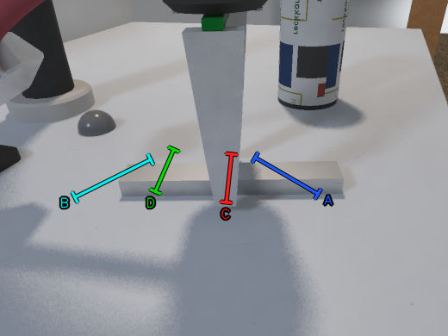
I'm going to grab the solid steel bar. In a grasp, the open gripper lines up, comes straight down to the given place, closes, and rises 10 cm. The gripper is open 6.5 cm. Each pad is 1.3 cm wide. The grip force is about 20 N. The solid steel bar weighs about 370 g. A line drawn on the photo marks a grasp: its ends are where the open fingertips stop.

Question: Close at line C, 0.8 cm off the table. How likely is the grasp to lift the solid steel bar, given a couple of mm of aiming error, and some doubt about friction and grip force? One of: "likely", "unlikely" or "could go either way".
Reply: likely
